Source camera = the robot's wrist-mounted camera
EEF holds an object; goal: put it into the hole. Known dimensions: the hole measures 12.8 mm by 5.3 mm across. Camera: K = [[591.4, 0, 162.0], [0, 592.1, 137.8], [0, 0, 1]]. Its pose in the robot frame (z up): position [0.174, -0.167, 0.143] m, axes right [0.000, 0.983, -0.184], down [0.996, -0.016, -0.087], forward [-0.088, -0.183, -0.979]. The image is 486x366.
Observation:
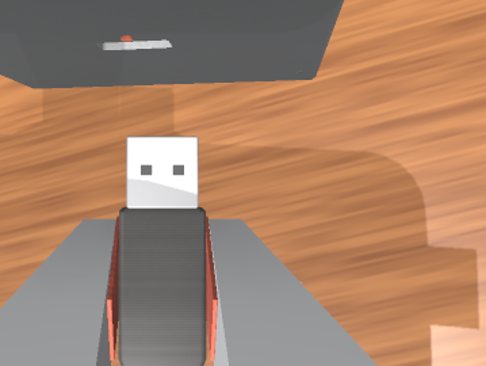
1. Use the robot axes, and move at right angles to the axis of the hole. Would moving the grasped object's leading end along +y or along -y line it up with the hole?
-y
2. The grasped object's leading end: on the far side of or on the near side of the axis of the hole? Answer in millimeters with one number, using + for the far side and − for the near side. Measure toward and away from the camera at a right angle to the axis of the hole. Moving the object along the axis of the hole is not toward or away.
0
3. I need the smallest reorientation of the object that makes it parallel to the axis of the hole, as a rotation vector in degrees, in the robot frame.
[0, 0, 0]
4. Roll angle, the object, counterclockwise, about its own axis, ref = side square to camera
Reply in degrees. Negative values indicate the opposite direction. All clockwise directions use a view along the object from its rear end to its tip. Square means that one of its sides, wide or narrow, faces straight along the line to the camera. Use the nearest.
0.0
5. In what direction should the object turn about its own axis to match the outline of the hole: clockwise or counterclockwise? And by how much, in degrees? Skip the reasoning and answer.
Counterclockwise, 10.6 degrees
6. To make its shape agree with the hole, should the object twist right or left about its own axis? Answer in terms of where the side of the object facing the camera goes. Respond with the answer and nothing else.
Left
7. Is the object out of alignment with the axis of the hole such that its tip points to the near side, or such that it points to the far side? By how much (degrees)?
0.0 degrees
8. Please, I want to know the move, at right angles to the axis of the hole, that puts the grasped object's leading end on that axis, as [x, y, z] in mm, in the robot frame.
[0.0, -4.7, 1.4]
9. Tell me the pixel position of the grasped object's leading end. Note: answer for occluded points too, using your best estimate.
(162, 137)
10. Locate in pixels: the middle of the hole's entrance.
(134, 45)
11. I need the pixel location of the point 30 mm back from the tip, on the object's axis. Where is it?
(162, 315)
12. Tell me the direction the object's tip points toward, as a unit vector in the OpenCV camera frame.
[0.00, -1.00, 0.09]
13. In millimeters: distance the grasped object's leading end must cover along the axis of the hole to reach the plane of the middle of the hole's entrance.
16 mm
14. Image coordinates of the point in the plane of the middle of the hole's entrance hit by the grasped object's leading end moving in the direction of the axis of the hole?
(162, 46)
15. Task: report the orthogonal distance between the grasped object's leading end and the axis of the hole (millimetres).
5 mm
